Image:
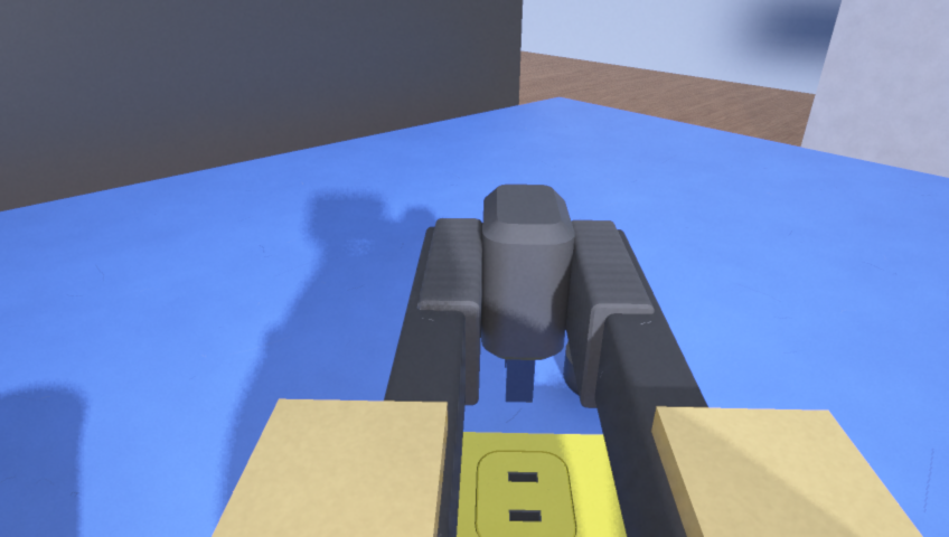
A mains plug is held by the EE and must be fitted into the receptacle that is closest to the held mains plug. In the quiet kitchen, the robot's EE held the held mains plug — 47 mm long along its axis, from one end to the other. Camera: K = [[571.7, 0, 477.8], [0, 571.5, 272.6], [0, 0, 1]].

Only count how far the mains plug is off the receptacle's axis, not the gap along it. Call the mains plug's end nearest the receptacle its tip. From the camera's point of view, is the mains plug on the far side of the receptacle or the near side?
The far side
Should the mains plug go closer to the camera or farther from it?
Closer
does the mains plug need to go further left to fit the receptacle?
no
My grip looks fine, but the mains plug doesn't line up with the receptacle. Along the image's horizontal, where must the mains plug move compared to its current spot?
To the right of it.
